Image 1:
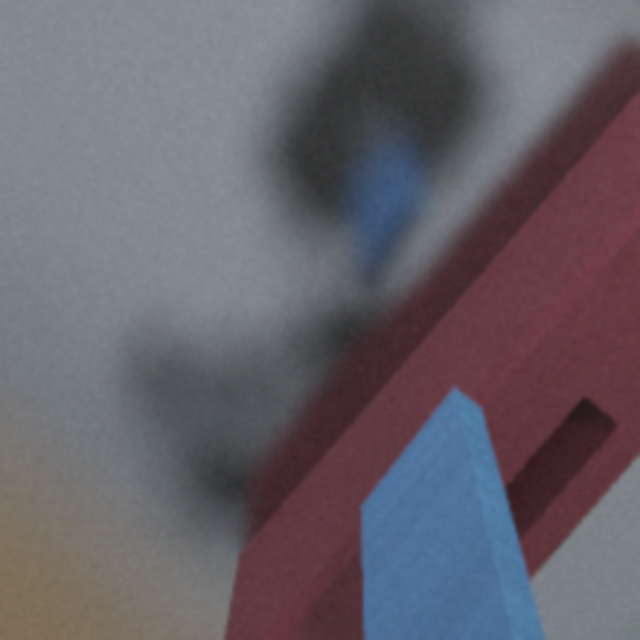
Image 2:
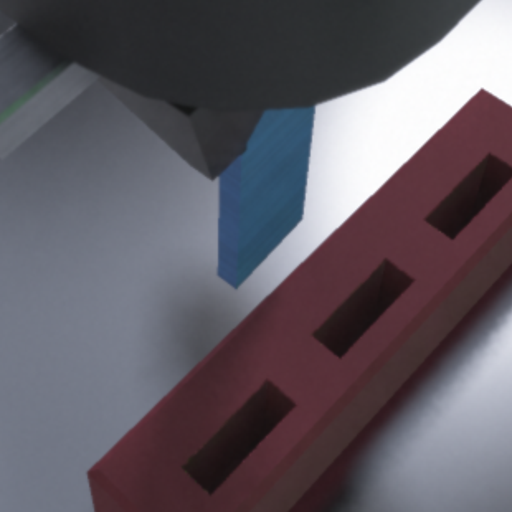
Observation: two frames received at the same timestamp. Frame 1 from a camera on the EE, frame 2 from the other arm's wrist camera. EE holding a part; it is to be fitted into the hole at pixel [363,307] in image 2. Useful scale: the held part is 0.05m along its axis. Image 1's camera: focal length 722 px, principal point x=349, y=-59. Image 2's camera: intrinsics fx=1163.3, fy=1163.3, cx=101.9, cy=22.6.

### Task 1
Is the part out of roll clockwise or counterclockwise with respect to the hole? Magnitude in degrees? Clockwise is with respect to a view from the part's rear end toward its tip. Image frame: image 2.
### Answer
Counterclockwise, 3 degrees
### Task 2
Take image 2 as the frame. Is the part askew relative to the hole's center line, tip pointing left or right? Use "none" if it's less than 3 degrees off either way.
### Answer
none
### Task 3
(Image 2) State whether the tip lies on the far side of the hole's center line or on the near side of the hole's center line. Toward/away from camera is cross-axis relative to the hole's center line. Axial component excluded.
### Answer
Far side
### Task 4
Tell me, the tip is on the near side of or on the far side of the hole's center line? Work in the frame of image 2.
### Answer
Far side
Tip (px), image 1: x=420, y=455
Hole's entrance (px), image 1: x=551, y=470
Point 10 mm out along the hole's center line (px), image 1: x=575, y=534
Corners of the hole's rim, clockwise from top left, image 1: x=584, y=396, x=619, y=426, x=518, y=543, x=483, y=513
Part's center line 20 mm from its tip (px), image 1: x=442, y=612
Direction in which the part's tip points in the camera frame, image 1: [0.00, -0.01, 1.00]
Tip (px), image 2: x=260, y=247
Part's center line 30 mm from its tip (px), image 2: x=268, y=142
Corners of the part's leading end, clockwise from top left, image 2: x=284, y=207, x=302, y=220, x=236, y=290, x=217, y=276
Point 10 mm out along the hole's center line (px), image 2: x=369, y=276
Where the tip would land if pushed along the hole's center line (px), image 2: x=259, y=267
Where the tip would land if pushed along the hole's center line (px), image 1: x=415, y=419
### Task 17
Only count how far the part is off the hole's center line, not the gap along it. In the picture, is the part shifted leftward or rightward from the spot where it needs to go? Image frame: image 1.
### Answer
It's shifted leftward.
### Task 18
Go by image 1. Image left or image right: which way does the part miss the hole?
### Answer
Image left
